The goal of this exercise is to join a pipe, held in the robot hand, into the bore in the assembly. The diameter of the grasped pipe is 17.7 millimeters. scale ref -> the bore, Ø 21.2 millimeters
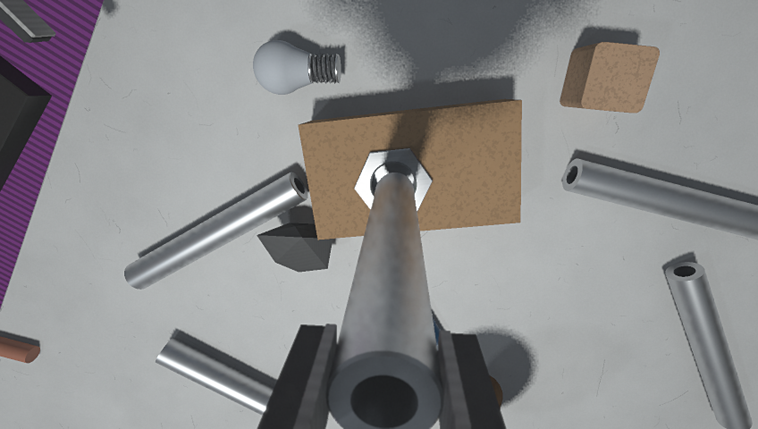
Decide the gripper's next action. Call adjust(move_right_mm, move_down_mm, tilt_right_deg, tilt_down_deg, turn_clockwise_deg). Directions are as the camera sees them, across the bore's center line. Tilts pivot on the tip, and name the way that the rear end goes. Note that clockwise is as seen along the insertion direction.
adjust(-0.9, -0.3, 0, 0, 0)
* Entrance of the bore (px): [393, 184]
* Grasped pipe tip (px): [394, 191]
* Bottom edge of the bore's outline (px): [392, 205]
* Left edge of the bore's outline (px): [371, 184]
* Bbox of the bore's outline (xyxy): [371, 163, 414, 205]
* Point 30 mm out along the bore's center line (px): [392, 202]
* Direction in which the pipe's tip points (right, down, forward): [0.05, -0.32, 0.95]
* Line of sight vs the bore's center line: 14°
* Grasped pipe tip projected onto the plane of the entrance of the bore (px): [394, 185]
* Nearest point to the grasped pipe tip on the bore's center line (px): [392, 190]
